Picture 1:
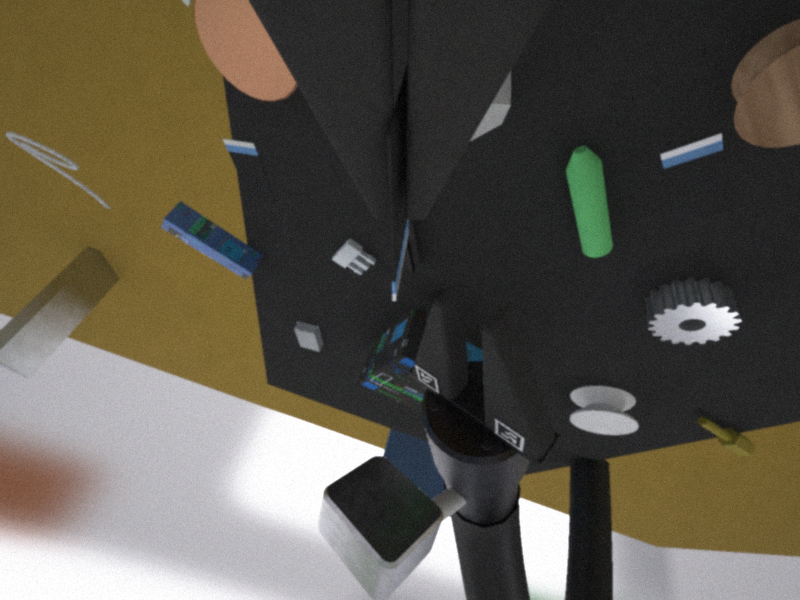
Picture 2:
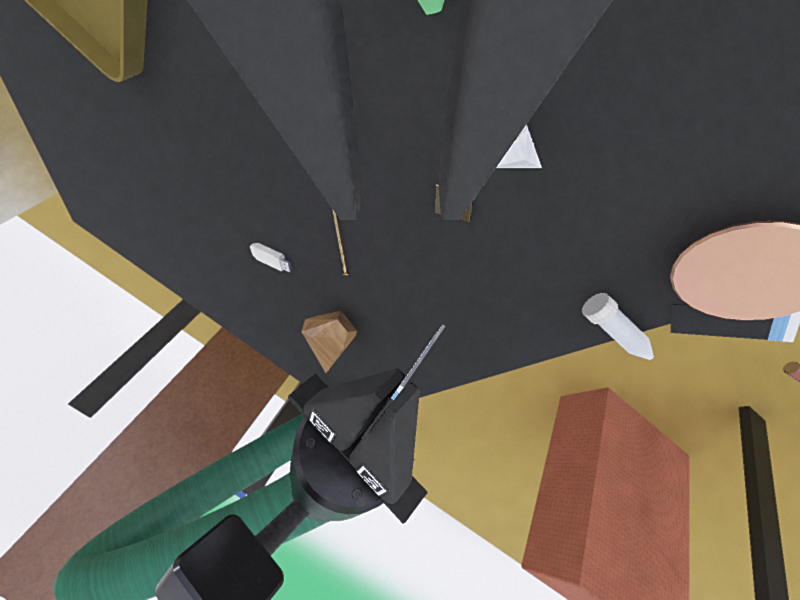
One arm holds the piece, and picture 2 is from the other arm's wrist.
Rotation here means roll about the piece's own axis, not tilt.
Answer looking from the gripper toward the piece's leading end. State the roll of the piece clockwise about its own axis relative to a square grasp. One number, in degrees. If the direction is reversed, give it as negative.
9
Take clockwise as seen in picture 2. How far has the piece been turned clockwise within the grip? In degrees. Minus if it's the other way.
-9
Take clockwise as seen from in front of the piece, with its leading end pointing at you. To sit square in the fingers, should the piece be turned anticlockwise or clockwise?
Clockwise
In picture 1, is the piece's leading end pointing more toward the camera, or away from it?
Away
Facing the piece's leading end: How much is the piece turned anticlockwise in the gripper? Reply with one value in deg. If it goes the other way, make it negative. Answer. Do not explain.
9
